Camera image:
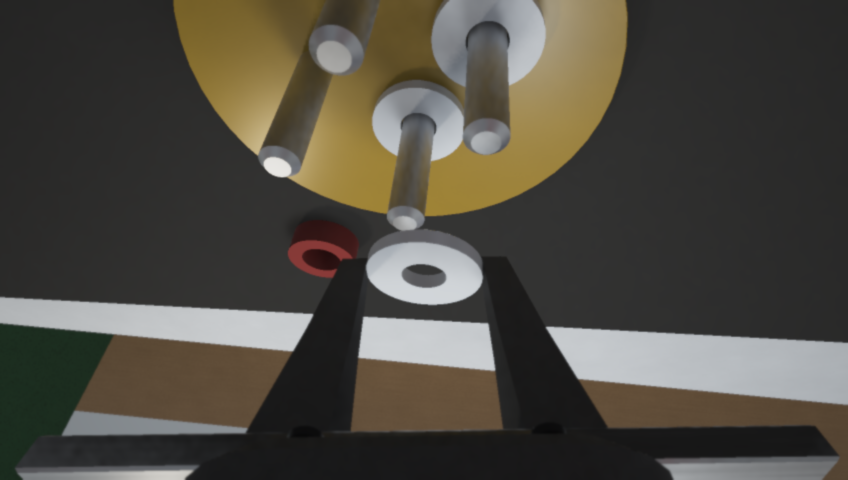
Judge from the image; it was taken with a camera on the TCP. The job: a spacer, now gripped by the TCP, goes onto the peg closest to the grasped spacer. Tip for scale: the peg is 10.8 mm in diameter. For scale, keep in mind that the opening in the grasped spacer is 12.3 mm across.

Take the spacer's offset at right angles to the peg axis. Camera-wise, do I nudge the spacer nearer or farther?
nearer

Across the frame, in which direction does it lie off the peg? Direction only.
right

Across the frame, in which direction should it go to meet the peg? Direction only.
left
